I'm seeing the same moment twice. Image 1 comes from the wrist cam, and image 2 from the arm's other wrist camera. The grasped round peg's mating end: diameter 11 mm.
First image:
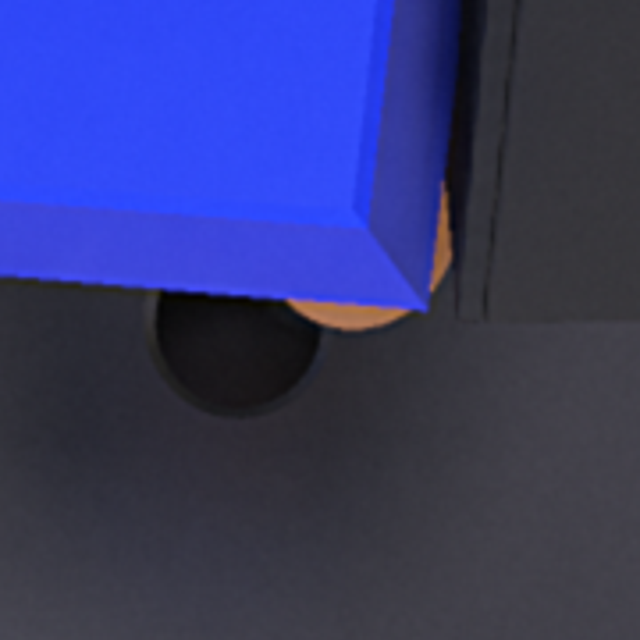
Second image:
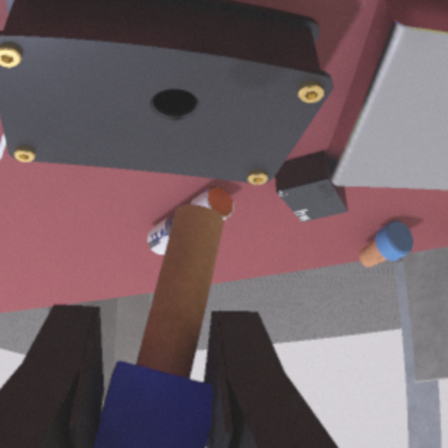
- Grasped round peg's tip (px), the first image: (357, 222)
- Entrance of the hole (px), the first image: (239, 319)
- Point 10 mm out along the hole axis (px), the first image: (241, 295)
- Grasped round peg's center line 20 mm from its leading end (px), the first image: (295, 140)
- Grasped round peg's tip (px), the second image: (199, 217)
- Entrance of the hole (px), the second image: (174, 105)
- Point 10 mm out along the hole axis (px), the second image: (174, 136)
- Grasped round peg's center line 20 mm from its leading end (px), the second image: (179, 302)
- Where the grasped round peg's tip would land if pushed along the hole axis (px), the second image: (198, 105)
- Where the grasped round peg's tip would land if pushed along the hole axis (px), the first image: (329, 311)
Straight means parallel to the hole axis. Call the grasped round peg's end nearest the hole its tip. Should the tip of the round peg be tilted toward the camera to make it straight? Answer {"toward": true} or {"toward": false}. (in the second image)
{"toward": true}
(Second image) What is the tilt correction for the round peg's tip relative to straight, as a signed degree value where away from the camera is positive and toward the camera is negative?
-2°
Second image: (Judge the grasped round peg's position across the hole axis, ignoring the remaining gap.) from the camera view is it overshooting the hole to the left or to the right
to the right
